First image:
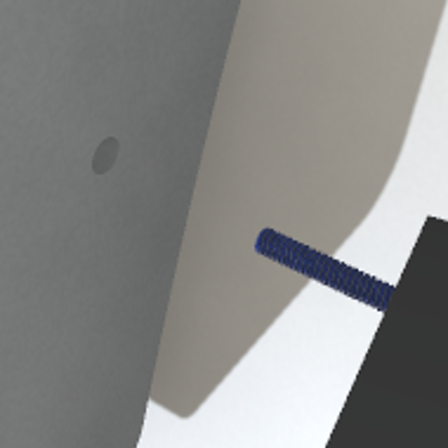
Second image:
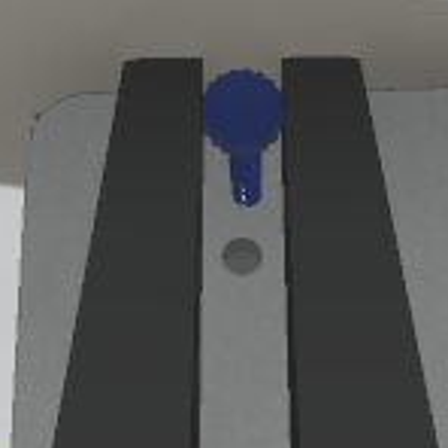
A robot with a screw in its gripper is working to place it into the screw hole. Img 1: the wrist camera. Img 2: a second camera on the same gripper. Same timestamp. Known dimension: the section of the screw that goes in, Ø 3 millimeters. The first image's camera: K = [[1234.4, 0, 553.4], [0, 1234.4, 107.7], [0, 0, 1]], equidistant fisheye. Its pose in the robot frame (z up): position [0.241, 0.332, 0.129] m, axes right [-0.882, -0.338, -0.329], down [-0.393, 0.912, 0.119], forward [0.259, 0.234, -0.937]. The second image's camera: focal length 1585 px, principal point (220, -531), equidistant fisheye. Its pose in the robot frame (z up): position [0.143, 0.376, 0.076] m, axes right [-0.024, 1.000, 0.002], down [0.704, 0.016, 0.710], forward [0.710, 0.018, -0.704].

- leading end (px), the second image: (247, 194)
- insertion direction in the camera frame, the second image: [0.01, 0.70, 0.71]
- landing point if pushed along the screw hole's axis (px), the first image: (105, 160)
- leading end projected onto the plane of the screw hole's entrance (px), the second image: (247, 255)
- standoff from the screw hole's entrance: 21 mm

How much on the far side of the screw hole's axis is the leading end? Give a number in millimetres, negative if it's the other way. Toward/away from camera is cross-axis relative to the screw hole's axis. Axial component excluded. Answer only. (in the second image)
0
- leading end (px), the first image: (262, 239)
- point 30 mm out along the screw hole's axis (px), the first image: (333, 269)
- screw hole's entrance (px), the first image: (105, 155)
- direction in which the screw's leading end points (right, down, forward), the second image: [0.03, 0.69, 0.72]
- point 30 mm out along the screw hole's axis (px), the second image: (241, 166)
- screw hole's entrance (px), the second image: (242, 256)

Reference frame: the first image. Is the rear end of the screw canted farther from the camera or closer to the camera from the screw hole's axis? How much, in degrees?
1 degree closer

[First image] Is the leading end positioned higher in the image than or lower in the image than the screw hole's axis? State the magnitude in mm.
0 mm

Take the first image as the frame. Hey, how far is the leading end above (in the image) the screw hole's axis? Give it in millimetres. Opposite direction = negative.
0
